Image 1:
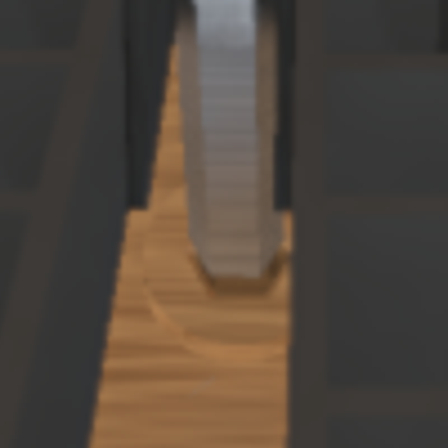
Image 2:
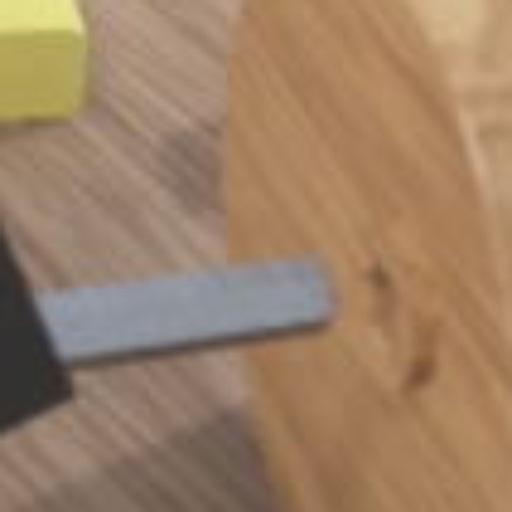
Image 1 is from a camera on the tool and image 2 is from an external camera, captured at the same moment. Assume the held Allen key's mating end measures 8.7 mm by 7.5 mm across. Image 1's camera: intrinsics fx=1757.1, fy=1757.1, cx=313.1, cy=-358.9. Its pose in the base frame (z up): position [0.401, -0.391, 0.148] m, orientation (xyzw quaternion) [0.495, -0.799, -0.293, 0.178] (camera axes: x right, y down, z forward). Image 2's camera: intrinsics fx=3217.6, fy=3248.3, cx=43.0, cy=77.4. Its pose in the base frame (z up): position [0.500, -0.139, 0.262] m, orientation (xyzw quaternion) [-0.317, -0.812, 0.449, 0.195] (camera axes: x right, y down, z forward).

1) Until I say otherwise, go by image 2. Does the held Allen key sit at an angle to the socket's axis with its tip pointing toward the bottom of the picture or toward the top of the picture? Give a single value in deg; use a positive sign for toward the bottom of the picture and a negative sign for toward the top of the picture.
0
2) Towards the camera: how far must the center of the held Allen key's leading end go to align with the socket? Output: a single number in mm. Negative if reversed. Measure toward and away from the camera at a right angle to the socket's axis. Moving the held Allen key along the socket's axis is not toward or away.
-2.0
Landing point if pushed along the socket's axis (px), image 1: (238, 281)
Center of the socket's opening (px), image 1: (241, 251)
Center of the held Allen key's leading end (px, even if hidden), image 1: (237, 241)
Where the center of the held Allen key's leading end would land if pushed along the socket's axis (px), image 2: (382, 284)
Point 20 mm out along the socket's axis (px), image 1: (237, 127)
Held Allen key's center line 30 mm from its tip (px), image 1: (229, 35)
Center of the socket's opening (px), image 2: (379, 306)
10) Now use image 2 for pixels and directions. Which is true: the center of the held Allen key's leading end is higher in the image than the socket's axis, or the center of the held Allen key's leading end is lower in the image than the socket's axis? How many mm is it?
Higher, 2.3 mm
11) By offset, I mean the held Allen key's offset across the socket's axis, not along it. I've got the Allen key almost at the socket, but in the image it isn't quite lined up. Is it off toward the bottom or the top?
top
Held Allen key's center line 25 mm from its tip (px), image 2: (104, 326)
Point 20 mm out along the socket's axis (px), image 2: (207, 333)
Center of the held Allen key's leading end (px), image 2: (324, 293)
